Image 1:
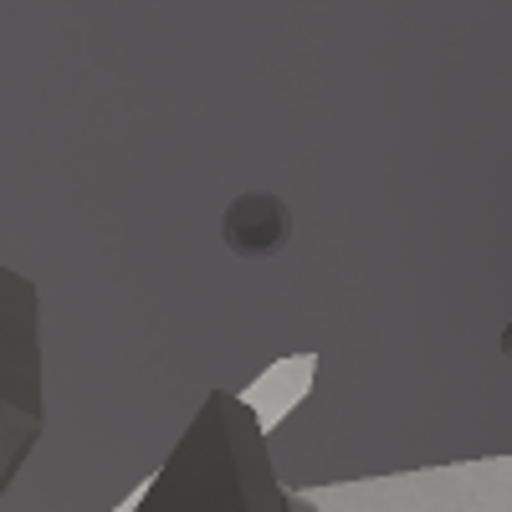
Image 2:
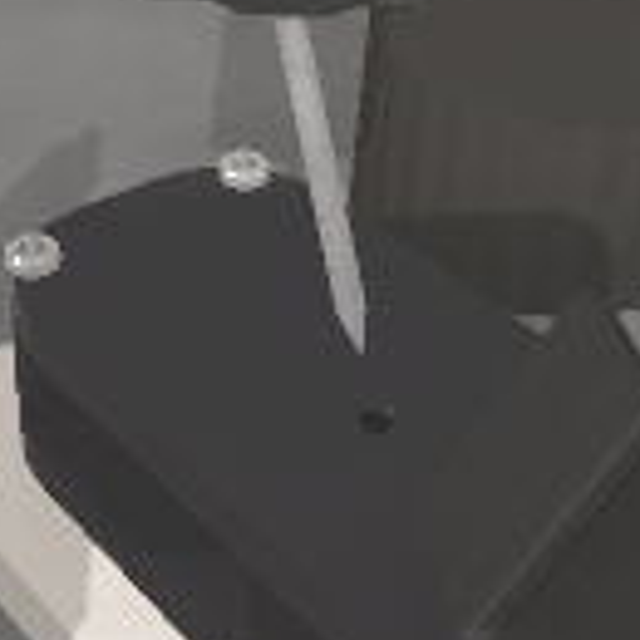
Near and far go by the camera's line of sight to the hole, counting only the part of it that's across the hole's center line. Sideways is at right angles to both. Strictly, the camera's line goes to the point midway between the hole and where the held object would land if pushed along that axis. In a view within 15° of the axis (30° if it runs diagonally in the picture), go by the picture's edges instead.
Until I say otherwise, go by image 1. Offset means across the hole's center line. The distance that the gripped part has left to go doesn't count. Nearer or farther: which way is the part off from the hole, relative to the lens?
Farther

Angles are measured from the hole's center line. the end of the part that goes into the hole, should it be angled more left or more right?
left

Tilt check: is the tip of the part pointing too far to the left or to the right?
right
